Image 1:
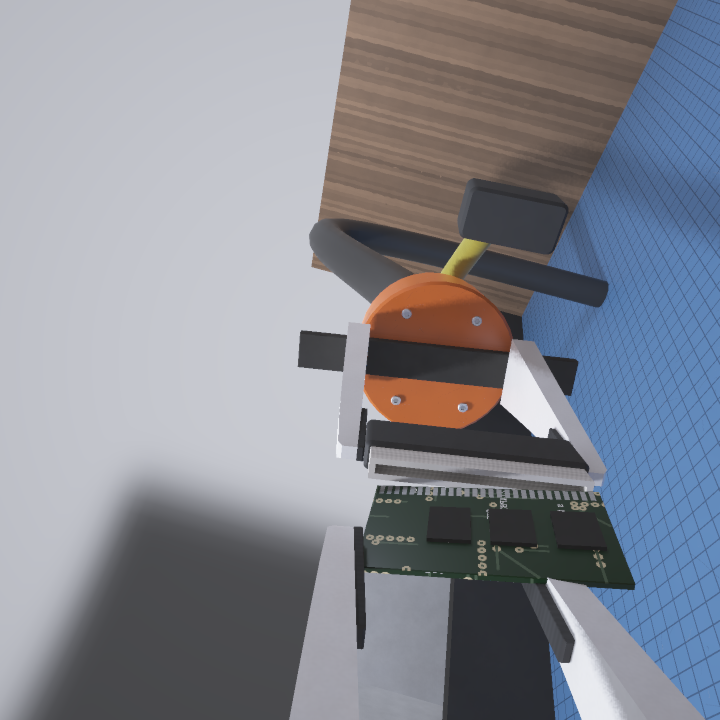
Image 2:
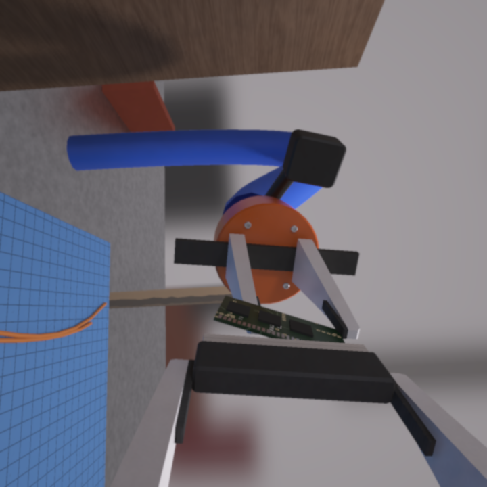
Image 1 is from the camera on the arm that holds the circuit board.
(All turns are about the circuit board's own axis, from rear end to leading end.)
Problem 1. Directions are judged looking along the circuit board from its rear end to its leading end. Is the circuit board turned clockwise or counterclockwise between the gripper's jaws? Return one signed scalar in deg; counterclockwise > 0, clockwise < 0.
11

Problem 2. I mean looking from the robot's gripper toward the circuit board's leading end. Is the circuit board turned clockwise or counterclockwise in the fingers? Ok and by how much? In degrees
Counterclockwise, 11°

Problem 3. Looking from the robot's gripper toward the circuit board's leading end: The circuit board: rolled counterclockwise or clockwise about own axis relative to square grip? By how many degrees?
Counterclockwise, 11°

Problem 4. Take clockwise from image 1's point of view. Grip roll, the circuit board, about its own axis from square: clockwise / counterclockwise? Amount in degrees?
Counterclockwise, 11°

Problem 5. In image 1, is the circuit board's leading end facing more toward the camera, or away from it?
Away
